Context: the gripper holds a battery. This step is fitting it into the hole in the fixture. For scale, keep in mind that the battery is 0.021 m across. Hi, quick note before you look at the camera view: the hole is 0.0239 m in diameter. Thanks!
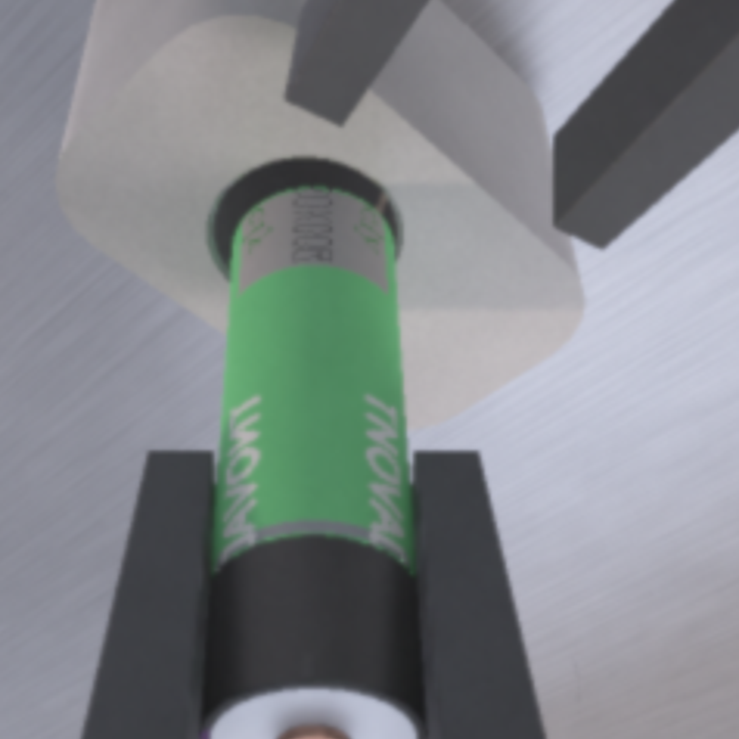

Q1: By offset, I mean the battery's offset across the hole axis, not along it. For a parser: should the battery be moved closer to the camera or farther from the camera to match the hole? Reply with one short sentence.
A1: It should be moved closer to the camera.
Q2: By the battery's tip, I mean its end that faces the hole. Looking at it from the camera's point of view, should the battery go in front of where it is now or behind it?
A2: front
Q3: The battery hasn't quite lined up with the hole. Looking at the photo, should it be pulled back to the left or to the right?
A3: It should be pulled back to the left.
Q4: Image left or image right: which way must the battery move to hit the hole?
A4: Image left
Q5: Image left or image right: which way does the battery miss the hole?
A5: Image right
